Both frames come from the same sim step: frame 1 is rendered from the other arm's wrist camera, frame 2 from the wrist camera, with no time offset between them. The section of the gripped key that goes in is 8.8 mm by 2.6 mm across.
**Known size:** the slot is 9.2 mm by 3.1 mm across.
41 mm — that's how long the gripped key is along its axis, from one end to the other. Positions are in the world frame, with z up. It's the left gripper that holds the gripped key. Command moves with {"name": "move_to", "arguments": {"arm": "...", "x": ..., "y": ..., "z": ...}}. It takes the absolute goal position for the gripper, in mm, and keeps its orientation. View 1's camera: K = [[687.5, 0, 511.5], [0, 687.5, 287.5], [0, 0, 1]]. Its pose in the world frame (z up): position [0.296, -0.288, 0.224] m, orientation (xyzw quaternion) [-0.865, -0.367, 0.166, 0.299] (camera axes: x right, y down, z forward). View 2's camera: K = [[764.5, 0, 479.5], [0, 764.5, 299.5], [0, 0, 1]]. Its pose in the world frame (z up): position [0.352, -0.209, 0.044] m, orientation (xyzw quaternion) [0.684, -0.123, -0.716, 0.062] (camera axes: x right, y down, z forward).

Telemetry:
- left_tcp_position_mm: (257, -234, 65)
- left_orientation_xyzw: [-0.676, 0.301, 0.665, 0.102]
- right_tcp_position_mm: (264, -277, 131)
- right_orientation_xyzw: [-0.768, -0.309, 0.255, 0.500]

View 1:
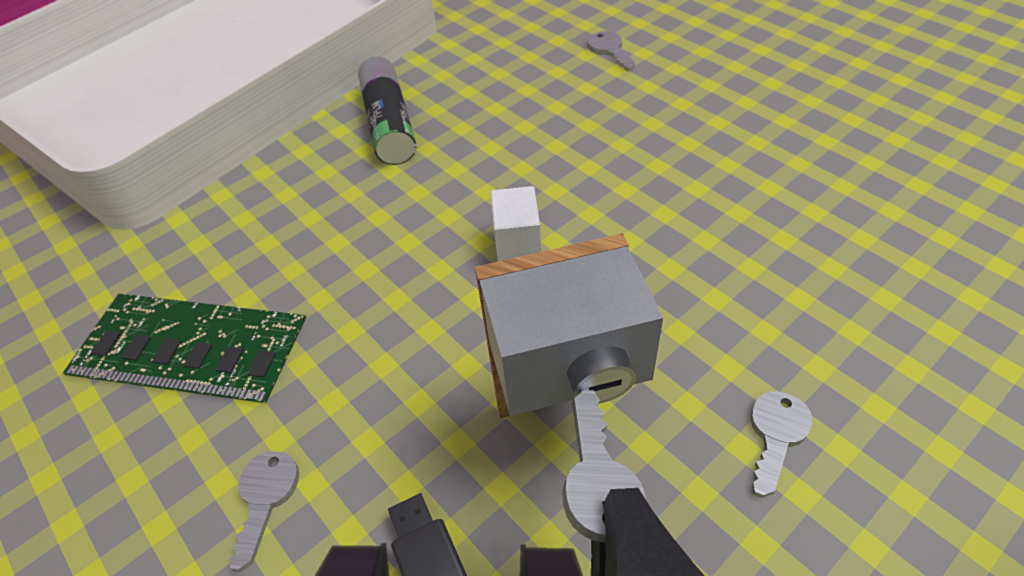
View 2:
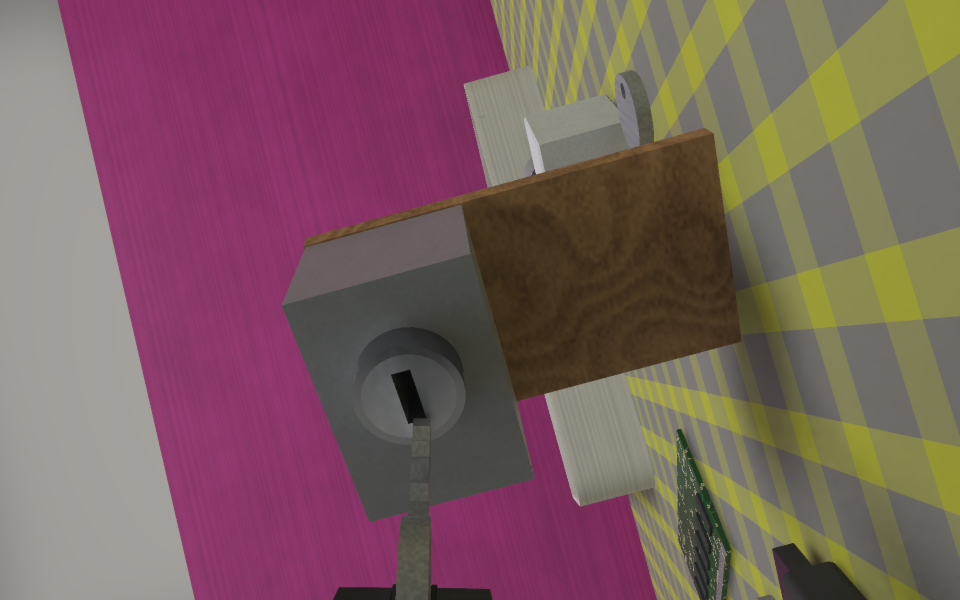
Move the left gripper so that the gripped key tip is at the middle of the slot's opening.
{"name": "move_to", "arguments": {"arm": "left", "x": 259, "y": -229, "z": 66}}

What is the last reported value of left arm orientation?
[-0.676, 0.301, 0.665, 0.102]
